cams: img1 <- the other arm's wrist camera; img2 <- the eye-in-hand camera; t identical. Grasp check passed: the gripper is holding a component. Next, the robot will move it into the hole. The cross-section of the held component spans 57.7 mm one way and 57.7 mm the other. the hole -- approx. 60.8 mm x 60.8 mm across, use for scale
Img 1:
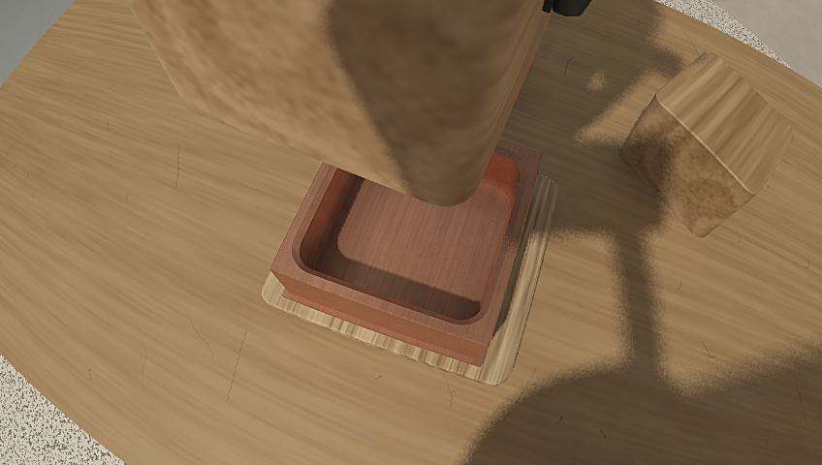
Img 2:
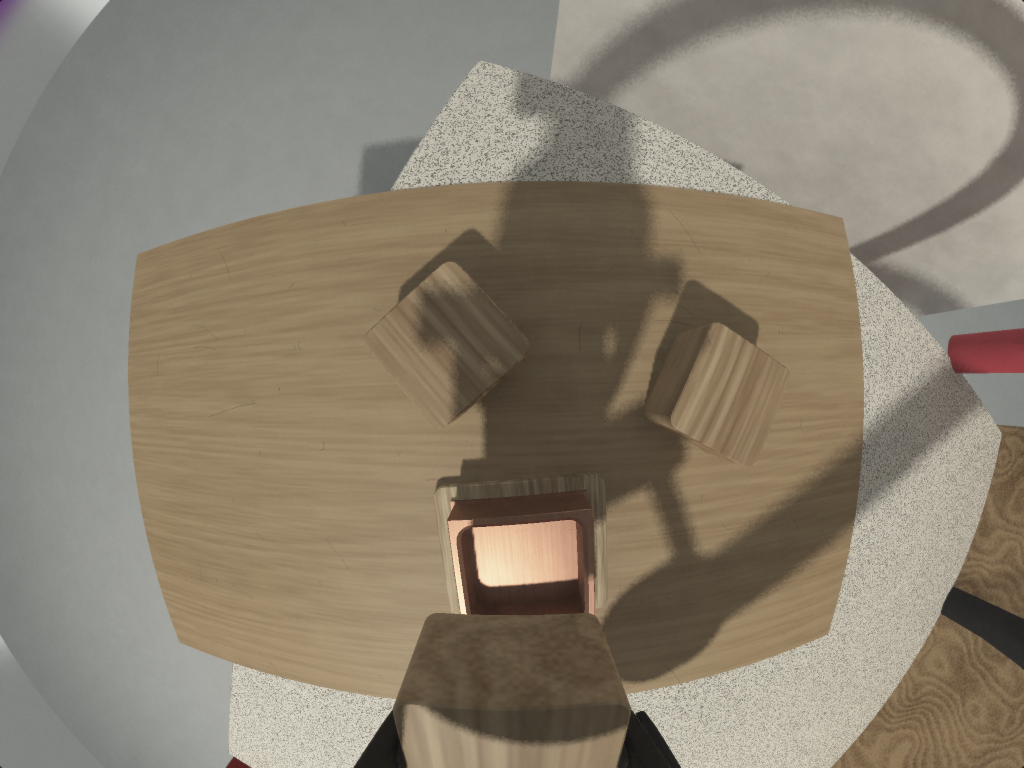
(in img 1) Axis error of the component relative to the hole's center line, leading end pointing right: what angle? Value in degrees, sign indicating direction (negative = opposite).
0
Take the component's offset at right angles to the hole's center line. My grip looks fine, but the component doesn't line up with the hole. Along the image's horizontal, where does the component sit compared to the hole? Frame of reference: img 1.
To the left of it.
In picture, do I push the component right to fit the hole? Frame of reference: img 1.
Yes
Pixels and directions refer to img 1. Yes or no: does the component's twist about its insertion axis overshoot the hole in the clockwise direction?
Yes
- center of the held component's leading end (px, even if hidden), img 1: x=377, y=40
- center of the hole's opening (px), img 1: x=414, y=206
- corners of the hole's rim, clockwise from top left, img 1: x=363, y=112, x=525, y=160, x=477, y=324, x=290, y=259
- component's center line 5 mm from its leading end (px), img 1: x=375, y=21
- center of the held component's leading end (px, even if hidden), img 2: x=512, y=677
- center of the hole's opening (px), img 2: x=525, y=579
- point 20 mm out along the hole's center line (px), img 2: x=526, y=599
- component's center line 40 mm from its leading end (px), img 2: x=512, y=762
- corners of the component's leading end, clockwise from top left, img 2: x=425, y=612, x=598, y=612, x=584, y=721, x=439, y=721
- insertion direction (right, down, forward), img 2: [0.00, 0.00, 1.00]
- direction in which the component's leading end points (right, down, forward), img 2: [0.00, 0.00, 1.00]
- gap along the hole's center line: 71.7 mm
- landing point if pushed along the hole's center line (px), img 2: x=512, y=585
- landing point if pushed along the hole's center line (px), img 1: x=390, y=208
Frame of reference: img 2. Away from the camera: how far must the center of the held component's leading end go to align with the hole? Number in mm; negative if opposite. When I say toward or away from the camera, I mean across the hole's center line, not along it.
-3.4
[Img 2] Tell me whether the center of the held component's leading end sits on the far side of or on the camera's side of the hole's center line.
far side
